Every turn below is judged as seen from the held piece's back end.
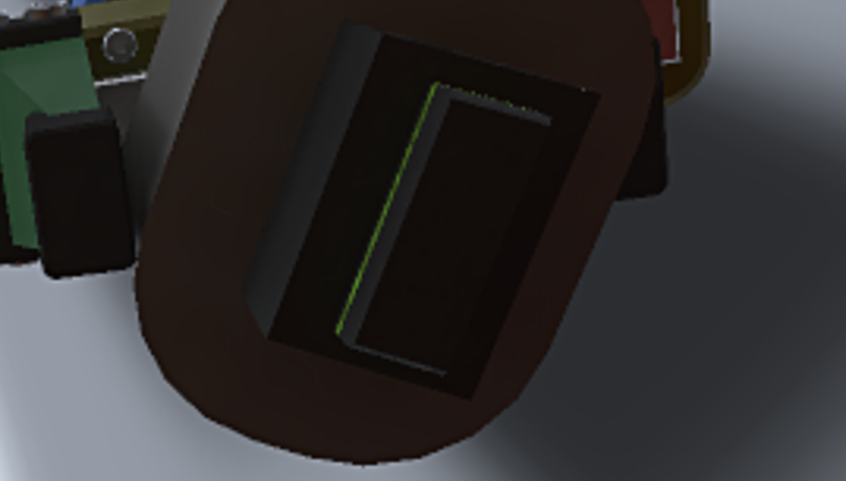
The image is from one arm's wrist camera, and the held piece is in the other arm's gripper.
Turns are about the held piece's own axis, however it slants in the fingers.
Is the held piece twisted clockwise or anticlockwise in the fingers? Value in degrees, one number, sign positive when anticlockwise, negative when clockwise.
26
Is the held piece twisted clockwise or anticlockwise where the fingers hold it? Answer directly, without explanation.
Anticlockwise
